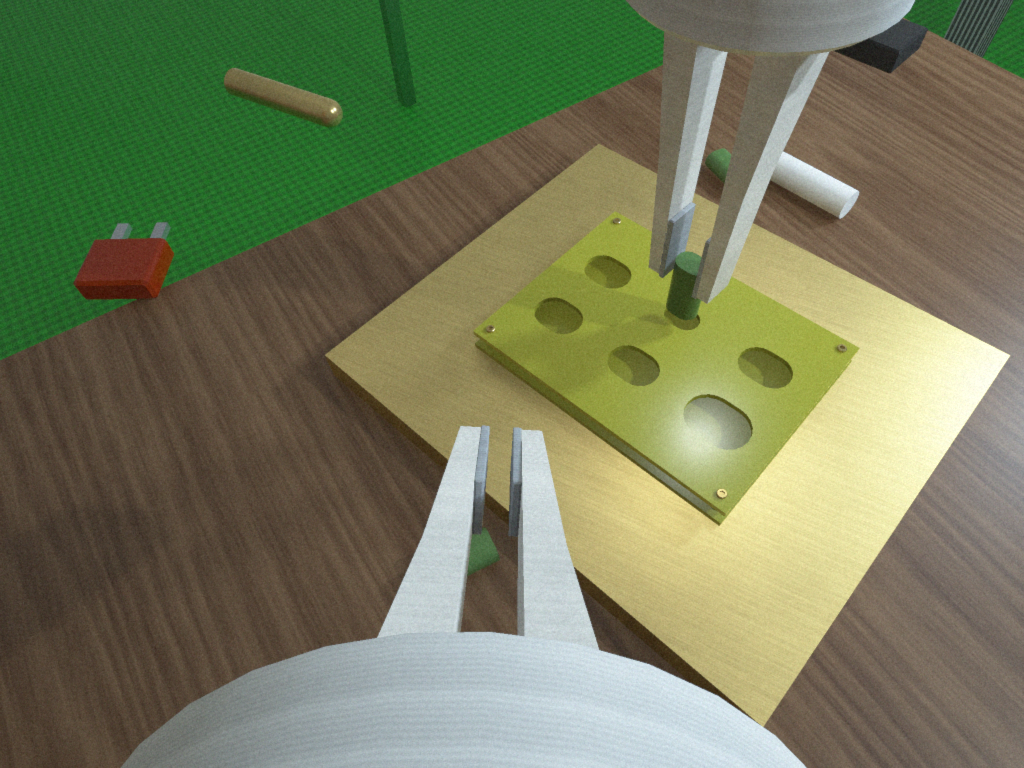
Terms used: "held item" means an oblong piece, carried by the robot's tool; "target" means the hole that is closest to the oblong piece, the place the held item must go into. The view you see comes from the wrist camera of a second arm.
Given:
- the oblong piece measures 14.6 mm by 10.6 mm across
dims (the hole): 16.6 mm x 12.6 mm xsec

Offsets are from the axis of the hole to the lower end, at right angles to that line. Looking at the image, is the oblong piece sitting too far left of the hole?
Yes
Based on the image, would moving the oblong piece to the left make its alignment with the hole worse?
Yes
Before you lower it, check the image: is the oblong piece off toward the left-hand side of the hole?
Yes
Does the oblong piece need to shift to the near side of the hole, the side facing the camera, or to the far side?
far
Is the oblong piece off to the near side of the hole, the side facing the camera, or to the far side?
near
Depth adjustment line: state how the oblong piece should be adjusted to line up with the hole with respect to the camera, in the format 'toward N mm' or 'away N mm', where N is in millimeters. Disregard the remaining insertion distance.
away 1.3 mm
